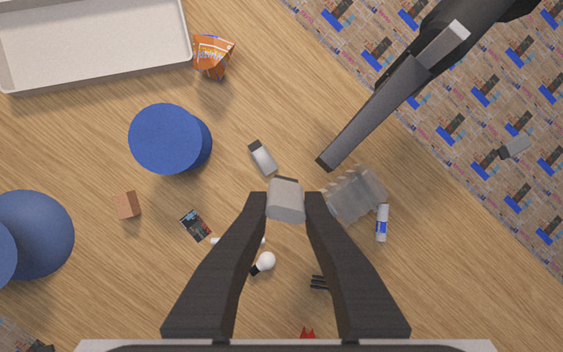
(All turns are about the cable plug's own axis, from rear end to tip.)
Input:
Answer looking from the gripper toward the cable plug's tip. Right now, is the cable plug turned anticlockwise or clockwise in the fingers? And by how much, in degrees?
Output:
clockwise, 15°
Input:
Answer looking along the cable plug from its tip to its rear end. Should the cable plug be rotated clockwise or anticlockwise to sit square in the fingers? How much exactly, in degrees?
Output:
clockwise, 15°
